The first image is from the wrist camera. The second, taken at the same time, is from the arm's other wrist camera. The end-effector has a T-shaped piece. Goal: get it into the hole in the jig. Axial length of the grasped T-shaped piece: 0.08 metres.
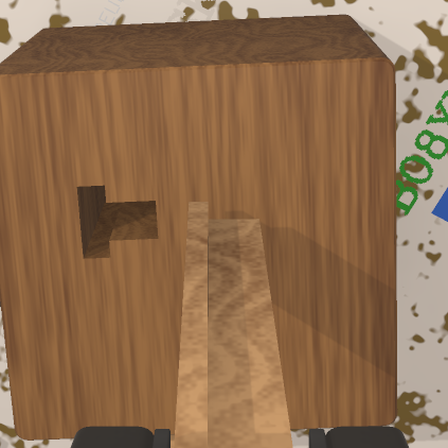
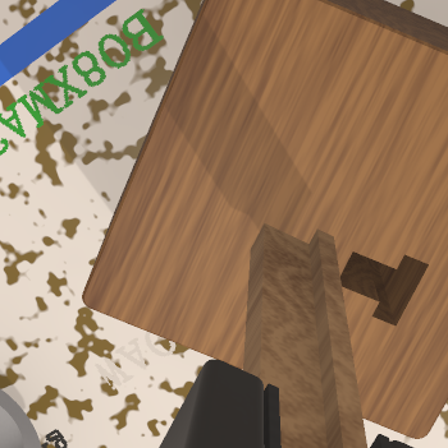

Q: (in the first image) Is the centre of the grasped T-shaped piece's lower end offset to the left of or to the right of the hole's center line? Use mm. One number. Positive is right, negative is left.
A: 18.6
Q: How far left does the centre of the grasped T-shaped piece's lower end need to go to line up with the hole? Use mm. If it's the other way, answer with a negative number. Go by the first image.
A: 18.6
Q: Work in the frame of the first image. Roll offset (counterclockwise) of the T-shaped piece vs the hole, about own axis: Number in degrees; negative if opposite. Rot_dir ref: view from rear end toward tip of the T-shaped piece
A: -3
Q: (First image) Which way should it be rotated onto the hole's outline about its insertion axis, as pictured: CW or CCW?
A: CCW
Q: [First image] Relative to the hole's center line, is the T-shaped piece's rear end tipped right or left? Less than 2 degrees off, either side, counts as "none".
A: none
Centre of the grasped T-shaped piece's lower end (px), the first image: [224, 234]
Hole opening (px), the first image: [118, 221]
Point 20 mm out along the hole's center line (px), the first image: [101, 275]
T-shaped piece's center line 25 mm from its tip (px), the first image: [227, 311]
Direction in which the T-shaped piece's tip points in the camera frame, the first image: [-0.02, -0.20, 0.98]
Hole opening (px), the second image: [378, 281]
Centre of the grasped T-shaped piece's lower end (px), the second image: [287, 250]
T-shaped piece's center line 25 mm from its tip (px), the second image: [289, 311]
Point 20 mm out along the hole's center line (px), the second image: [393, 333]
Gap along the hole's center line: 5.2 mm
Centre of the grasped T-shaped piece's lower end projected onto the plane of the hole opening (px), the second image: [286, 239]
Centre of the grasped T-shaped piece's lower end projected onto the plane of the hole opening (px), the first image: [224, 221]
